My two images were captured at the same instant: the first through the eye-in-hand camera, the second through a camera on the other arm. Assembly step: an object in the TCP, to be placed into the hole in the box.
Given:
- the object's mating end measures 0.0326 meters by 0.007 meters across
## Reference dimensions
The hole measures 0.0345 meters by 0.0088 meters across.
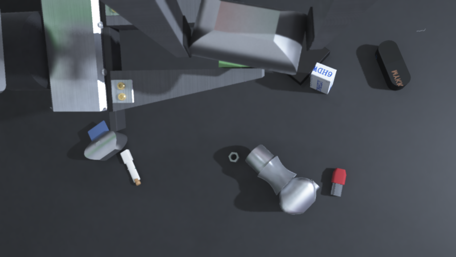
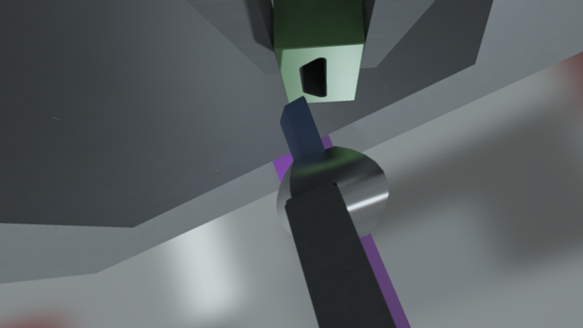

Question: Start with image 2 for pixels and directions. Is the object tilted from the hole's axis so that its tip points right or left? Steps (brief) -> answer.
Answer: Tip at [289, 111]
30 mm back along its center line: [316, 184]
If it were straight, that would be at [291, 188]
The difference has a component of 25.0 px right
At about 2.68 px/mm, that's 25.0 / 2.68 = 9.3 mm
Its tail end leans asin(9.3 / 30) = 18° that way, so its tip points left
Final answer: left

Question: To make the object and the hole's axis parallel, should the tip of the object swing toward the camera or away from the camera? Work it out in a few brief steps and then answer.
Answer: If it were straight, the object would be seen about 69° from end-on
It's seen about 75° from end-on
Its tail end leans 75 - 69 = 6° away from the camera, so its tip points toward the camera
Final answer: away

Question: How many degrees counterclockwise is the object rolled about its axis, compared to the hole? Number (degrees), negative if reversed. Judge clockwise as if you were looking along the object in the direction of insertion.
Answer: -11

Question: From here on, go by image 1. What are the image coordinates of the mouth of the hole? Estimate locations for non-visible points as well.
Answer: [254, 47]

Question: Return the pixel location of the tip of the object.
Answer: [248, 61]

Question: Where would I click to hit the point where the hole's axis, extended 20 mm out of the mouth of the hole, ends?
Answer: [250, 44]

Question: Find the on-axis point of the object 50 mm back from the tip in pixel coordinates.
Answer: [246, 23]

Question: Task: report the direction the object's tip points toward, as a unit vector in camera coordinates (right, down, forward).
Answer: [0.08, 0.15, 0.99]

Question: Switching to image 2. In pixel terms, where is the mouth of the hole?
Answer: [313, 80]

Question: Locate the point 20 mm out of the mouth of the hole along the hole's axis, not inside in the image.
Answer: [315, 128]

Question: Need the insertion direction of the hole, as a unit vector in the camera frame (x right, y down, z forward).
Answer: [-0.02, -0.97, 0.23]

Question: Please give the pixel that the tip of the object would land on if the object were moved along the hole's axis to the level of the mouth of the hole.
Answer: [289, 79]

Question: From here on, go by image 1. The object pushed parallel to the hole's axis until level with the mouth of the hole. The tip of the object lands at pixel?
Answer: [251, 62]
